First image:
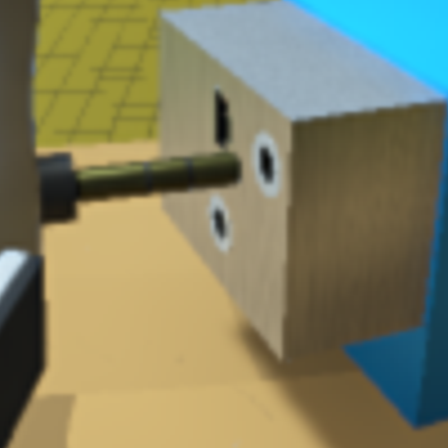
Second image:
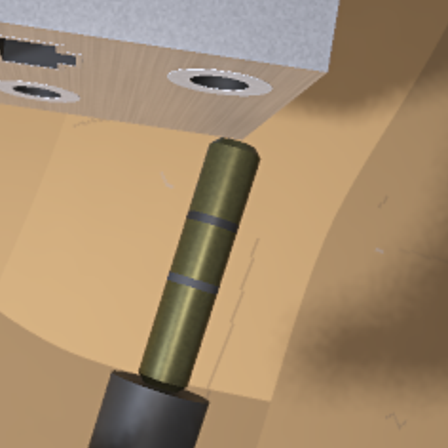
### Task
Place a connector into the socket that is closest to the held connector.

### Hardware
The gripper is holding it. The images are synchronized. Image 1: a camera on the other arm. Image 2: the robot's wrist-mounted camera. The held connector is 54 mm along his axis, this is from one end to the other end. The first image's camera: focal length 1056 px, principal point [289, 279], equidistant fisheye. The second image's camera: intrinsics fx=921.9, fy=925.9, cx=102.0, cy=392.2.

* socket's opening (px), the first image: [266, 165]
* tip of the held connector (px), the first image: [239, 168]
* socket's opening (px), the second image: [219, 82]
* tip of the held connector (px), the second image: [237, 143]
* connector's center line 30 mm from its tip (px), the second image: [160, 386]
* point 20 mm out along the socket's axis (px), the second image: [193, 252]
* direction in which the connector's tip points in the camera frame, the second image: [0.29, -0.95, -0.13]
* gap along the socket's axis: 7 mm
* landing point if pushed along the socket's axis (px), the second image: [246, 83]
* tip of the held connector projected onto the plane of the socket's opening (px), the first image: [273, 162]

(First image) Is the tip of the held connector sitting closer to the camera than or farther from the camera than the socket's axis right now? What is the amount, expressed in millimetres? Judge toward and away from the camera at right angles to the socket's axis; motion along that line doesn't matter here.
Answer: closer, 3 mm

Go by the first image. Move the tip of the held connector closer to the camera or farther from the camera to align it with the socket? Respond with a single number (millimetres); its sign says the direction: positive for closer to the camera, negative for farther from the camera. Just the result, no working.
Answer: -3

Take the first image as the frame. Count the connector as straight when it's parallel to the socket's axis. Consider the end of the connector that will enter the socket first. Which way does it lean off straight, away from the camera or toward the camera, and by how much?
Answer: Toward the camera, 8°
